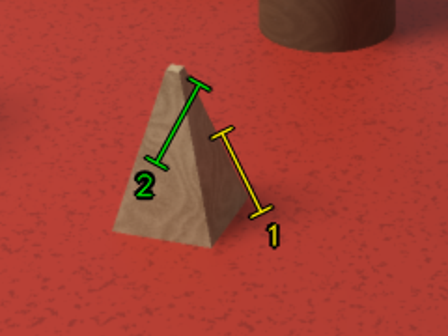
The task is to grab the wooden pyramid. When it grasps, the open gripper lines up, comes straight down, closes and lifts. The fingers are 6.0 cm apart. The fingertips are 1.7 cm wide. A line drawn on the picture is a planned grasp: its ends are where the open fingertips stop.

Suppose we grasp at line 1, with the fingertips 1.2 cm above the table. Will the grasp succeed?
No.
